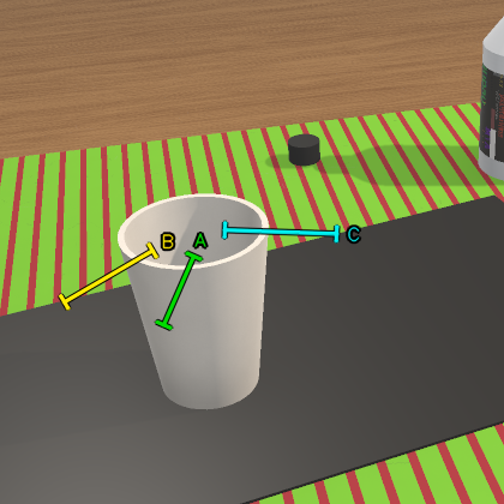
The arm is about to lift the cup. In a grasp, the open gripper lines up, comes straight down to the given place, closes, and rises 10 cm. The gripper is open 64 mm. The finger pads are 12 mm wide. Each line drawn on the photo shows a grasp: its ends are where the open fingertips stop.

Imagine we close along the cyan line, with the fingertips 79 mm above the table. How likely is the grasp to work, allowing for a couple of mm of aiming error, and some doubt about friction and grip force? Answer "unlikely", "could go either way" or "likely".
unlikely
